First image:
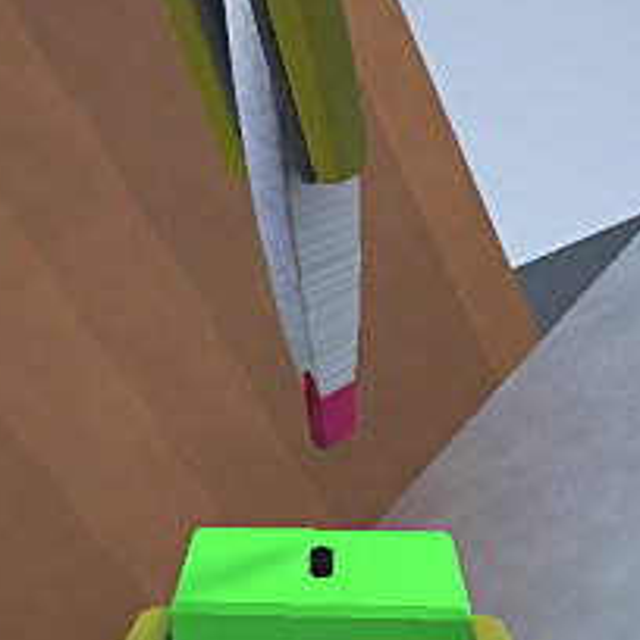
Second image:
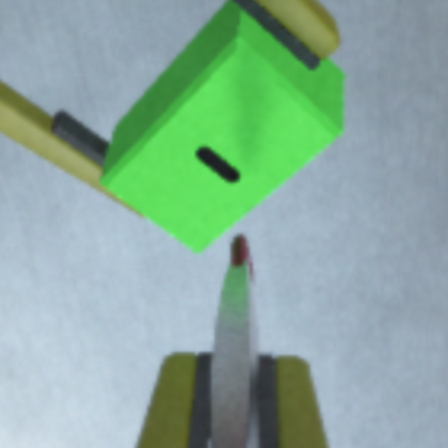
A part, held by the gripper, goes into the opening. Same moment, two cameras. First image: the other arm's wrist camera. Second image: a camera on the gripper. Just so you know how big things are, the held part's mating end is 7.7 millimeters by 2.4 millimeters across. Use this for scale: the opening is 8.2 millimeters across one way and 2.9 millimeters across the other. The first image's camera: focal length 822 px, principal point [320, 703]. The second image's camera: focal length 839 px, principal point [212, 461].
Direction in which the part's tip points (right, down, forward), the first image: [0.12, 0.77, 0.63]
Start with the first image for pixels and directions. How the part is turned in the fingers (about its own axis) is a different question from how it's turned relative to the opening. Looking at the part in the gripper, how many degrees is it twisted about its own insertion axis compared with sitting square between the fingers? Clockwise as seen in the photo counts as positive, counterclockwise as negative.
-12°
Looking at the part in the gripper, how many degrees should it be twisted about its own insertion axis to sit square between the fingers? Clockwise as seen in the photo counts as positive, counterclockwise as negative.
12°
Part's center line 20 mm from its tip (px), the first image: [314, 247]
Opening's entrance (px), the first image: [321, 561]
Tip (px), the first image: [336, 438]
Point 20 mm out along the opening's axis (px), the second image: [203, 256]
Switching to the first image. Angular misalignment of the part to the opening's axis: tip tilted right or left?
Right
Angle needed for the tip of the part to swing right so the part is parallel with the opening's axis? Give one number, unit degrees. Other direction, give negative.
-8
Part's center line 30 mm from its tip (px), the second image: [238, 392]
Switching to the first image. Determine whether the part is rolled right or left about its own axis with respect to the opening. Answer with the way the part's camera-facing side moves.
Left
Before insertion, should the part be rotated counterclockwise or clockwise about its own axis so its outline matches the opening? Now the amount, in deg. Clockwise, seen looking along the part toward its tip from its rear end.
Counterclockwise, 37°
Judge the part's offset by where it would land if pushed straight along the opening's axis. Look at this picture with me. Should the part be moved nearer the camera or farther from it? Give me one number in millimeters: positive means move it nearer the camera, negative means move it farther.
+7.6 mm
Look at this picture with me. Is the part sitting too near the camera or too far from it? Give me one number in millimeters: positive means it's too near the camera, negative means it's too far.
-7.6 mm
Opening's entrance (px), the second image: [218, 165]
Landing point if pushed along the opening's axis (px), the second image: [249, 199]
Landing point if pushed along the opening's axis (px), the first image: [333, 534]
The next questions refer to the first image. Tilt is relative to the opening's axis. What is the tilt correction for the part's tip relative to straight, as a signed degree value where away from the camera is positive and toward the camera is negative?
-2°
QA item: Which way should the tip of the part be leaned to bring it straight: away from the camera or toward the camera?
The tip should be leaned 2° toward the camera.
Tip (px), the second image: [242, 252]
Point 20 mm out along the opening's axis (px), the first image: [325, 387]
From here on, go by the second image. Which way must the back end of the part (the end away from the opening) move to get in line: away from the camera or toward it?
Away from the camera
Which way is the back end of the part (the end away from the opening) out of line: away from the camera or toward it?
Toward it
